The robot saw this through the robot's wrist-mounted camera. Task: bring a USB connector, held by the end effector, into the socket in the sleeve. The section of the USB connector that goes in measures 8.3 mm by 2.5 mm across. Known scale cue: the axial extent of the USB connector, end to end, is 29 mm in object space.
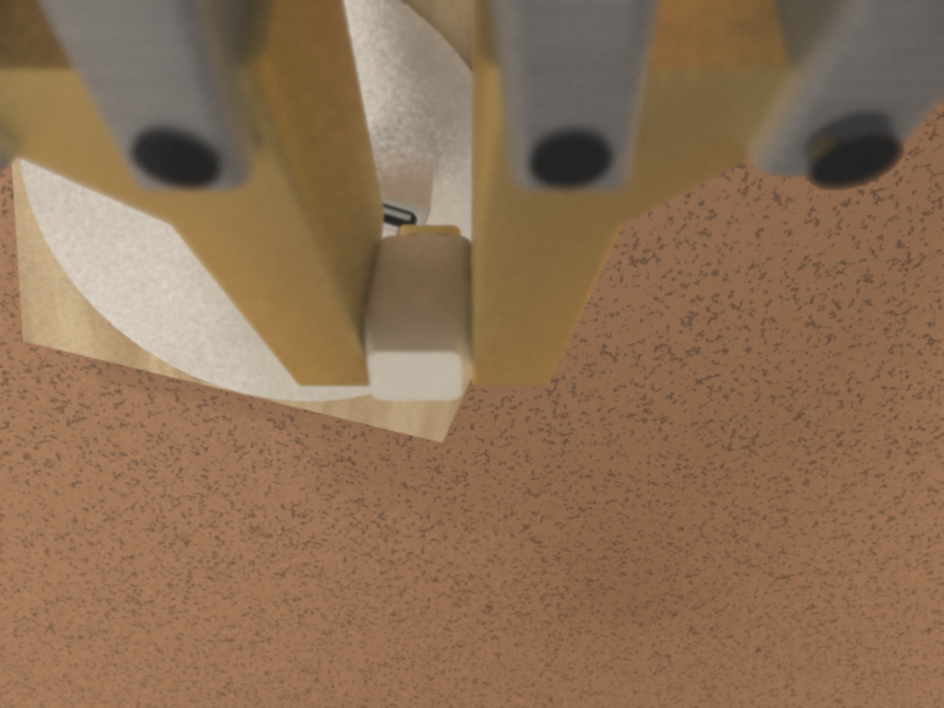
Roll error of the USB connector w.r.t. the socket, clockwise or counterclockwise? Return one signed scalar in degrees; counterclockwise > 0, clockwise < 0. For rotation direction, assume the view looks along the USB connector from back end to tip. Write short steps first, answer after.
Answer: Across its tip, its midline runs from [397, 232] to [461, 232]
Matched to the socket, that would run from [398, 223] to [459, 242]
So it's rolled about 19° counterclockwise
Final answer: 19
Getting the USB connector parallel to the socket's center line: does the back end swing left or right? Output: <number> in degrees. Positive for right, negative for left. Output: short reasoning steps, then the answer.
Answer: Tip at [429, 232]
20 mm back along its center line: [420, 322]
If it were straight, that would be at [420, 322]
The difference has a component of 0.0 px right
At about 9.49 px/mm, that's 0.0 / 9.49 = 0.0 mm
Its back end leans asin(0.0 / 20) = 0° that way
Final answer: 0
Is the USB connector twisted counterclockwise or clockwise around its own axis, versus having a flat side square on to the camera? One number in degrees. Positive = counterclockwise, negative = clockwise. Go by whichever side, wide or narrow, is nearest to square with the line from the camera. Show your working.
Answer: Across its tip, its midline runs from [397, 232] to [461, 232]
Square to the camera, that would run from [397, 229] to [460, 236]
So it's rolled about 7° counterclockwise
Final answer: 7
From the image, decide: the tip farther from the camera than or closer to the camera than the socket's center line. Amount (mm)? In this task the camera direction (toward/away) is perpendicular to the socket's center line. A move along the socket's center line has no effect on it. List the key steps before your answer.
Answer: Tip at [429, 232], socket at [386, 213]
Gap along the axis ≈ 7.0 mm
Pushed straight in, it lands at [431, 208]
Its miss has a component of 12.9 px closer to the camera
Scale that way ≈ 6.66 px/mm
Offset = 12.9 / 6.66 = 1.9 mm
Final answer: 1.9 mm closer
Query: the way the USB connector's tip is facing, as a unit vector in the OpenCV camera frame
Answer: [0.00, -0.61, 0.79]
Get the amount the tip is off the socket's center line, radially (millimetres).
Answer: 6.3
